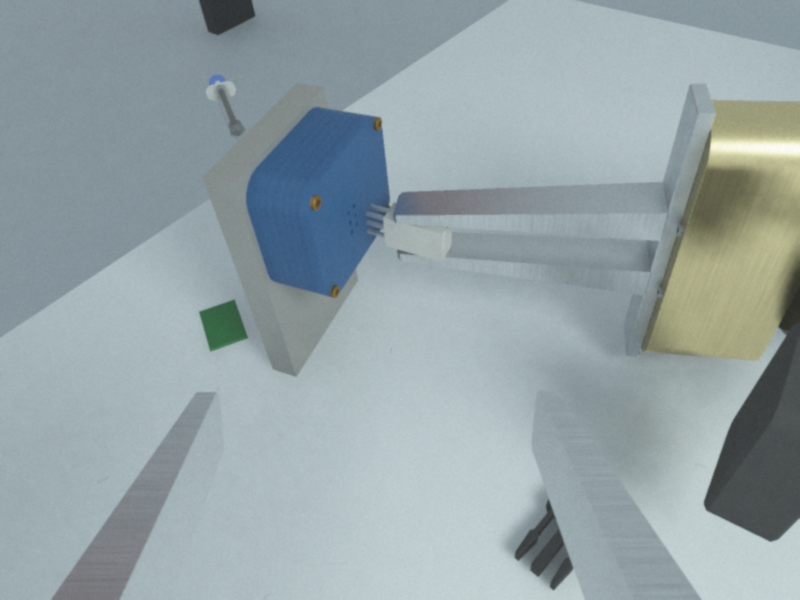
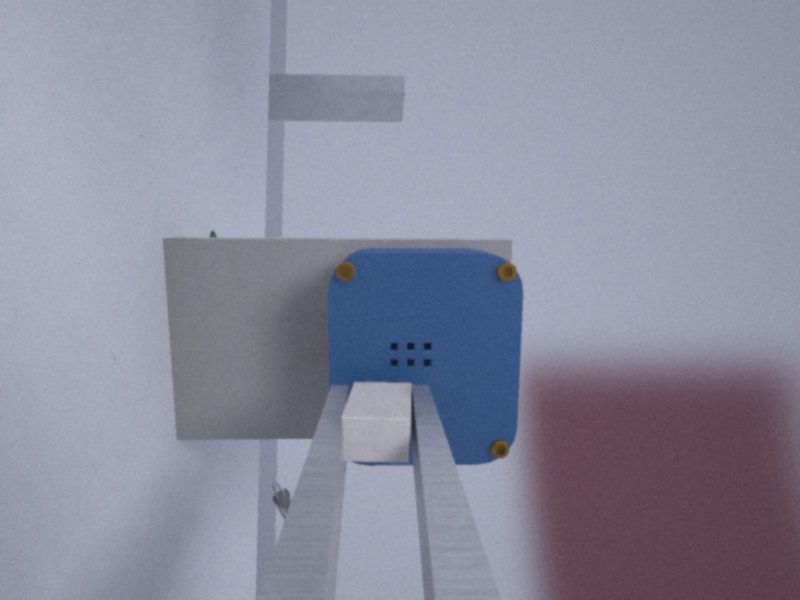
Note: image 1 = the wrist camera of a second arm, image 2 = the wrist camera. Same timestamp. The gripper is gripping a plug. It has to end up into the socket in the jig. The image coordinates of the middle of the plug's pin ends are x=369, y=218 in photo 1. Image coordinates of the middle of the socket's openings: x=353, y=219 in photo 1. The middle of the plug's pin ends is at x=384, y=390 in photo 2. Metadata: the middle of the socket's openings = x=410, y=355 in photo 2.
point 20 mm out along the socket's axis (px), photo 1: x=396, y=228
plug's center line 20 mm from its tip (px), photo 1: x=410, y=230
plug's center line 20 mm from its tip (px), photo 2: x=380, y=414
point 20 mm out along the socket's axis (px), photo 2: x=414, y=373
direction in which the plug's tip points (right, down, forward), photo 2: [0.03, -0.16, 0.99]
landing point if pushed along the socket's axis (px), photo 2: x=384, y=389
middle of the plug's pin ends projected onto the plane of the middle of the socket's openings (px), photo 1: x=366, y=217
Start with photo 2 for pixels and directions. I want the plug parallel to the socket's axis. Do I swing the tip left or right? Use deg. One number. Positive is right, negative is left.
-4
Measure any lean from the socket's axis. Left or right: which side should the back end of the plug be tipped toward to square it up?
Right
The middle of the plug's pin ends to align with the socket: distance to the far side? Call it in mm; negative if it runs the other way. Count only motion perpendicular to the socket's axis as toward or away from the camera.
-9.8
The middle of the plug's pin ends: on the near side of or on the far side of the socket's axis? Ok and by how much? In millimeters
9.8 mm to the far side
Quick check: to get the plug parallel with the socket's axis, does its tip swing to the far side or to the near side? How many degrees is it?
1 deg to the near side
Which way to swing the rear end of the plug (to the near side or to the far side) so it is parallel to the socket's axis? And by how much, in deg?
1 deg to the far side
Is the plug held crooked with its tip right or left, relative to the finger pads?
right
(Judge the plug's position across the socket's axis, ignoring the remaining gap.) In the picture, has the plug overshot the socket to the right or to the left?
It has overshot to the left.
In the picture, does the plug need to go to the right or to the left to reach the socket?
It needs to go to the right.
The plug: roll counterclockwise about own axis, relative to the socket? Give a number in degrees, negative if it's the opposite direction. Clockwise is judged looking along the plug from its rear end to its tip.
0
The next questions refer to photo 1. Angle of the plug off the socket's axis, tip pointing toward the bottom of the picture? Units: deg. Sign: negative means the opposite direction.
-3
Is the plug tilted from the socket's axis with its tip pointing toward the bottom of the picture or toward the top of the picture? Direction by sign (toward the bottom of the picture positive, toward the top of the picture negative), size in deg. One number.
-3
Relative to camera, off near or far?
Far
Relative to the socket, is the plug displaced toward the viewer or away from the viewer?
Away from the viewer
